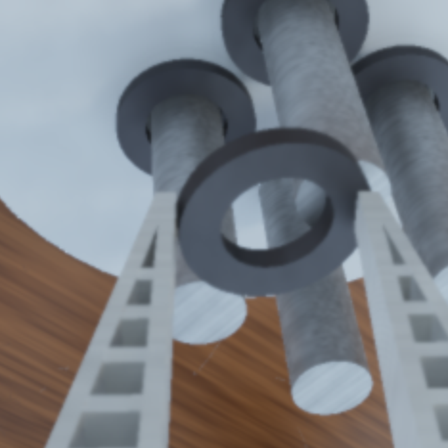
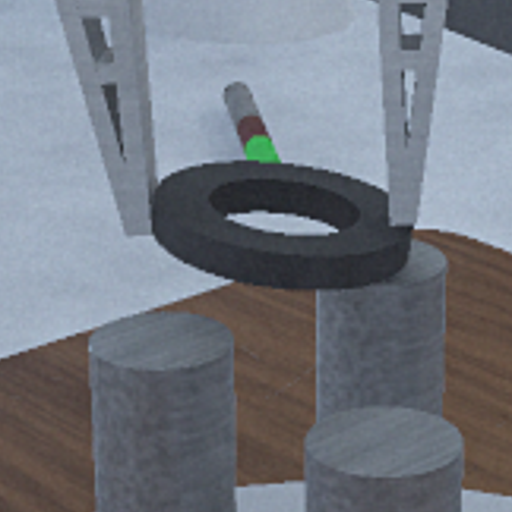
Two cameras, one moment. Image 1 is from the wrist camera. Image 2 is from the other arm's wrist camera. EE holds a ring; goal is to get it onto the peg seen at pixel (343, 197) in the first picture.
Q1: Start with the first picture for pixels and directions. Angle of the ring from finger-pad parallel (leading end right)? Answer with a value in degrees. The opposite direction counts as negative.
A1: -11

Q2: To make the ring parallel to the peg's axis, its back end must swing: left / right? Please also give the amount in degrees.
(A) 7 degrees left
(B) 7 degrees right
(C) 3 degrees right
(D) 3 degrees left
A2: A

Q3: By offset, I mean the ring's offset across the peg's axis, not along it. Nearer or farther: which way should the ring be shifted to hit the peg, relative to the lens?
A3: Farther
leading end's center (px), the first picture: x=271, y=206
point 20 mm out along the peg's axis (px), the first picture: x=367, y=283
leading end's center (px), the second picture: x=280, y=240
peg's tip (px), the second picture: x=381, y=259
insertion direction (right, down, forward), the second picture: [-0.03, 0.92, 0.38]
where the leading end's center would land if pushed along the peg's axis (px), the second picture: x=280, y=255
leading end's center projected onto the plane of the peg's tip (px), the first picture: x=269, y=198

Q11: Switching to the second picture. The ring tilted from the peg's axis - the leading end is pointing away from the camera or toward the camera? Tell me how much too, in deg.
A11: 0 degrees
